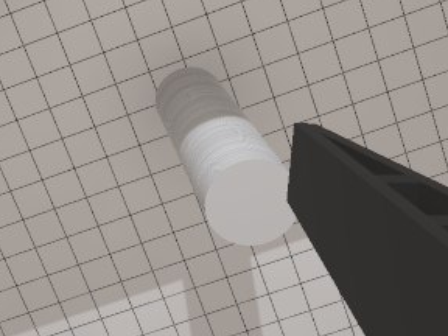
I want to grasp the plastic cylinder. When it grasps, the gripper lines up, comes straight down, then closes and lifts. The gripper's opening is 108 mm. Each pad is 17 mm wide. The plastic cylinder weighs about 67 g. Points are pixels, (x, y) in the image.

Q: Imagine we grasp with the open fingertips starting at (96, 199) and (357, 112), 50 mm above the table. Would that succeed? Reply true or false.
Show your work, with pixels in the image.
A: Way in: clear.
The fingers overlap it by 42 mm from their tips.
Width at the pads: 31 mm
Once gripped, the pads press on it head-on.
Weight: about 67 g
Center of mass: (216, 143), 5 mm horizontally from the middle of where it's gripped
The pads can hold that.
Answer: true
